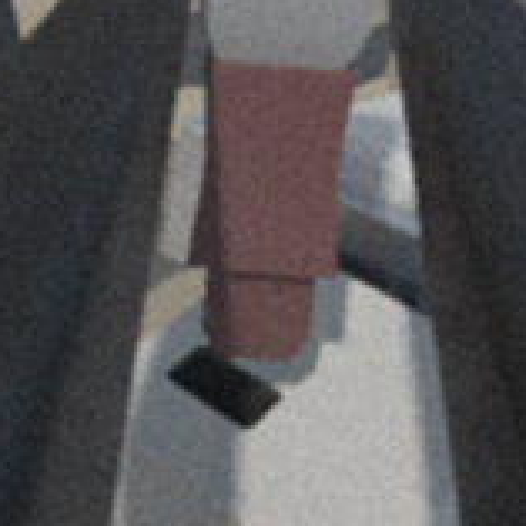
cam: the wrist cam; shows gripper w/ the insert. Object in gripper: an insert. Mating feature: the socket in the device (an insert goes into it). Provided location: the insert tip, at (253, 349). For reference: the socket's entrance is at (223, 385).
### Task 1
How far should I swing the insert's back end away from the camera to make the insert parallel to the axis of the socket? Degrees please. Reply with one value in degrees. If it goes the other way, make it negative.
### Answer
-7
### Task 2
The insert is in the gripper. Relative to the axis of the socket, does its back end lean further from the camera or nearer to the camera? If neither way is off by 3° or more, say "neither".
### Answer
further
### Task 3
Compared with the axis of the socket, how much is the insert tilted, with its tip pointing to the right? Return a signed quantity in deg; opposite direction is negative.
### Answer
-5
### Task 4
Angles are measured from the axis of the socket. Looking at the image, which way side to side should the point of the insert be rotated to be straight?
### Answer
Right
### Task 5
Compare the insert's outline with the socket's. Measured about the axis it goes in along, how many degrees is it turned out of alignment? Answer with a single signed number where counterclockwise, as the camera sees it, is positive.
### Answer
+39 degrees
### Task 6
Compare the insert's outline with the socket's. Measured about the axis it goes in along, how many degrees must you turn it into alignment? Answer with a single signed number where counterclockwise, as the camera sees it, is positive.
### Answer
-39 degrees
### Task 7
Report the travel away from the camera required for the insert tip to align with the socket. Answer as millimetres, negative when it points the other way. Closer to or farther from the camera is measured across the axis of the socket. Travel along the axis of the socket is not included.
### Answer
3
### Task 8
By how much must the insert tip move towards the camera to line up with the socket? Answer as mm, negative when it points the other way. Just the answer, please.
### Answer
-3
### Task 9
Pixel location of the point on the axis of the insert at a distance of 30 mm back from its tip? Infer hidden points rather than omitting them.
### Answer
(282, 42)
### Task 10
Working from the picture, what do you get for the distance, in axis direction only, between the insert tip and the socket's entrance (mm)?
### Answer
7 mm
